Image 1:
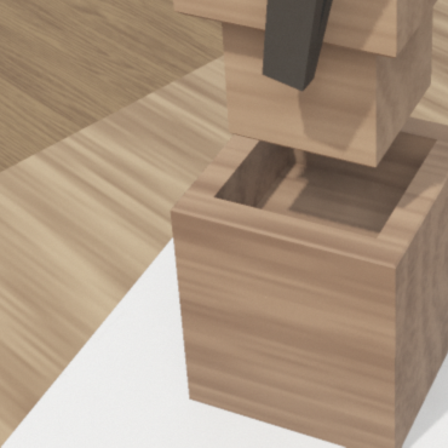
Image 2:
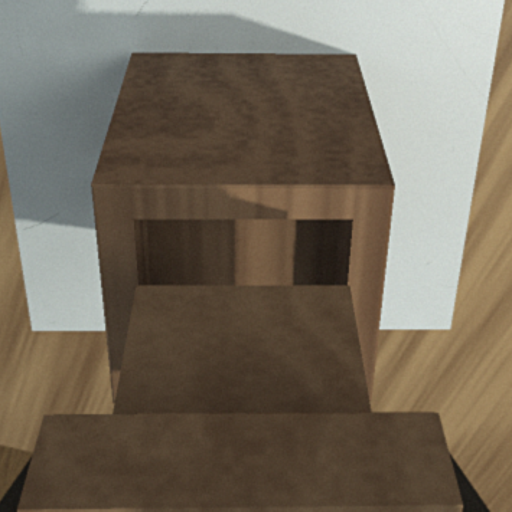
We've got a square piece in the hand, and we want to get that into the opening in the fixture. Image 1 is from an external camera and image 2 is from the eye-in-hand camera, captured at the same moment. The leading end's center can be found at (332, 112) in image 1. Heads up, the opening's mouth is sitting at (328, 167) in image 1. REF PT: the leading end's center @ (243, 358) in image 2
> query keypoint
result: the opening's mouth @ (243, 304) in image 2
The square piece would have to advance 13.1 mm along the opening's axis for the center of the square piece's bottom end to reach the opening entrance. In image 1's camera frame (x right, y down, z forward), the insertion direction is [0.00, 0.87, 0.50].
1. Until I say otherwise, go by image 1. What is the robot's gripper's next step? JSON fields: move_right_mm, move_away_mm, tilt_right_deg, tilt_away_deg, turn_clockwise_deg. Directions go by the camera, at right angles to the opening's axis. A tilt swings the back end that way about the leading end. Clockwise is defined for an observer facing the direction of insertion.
{"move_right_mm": -1.0, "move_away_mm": 0.4, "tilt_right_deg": 0, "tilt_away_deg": 0, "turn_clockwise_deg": 0}
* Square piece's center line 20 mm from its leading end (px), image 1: (331, 20)
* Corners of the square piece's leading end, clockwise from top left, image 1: (298, 64), (423, 91), (372, 167), (238, 135)
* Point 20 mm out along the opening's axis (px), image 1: (326, 80)
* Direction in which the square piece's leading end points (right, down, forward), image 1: [0.00, 0.87, 0.50]
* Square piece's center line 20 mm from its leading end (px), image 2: (242, 475)
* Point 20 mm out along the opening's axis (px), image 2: (243, 400)
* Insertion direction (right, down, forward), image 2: [-0.03, -0.48, 0.88]
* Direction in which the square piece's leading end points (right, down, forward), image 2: [-0.03, -0.47, 0.88]
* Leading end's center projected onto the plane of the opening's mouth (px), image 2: (243, 298)
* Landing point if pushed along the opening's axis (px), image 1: (334, 168)
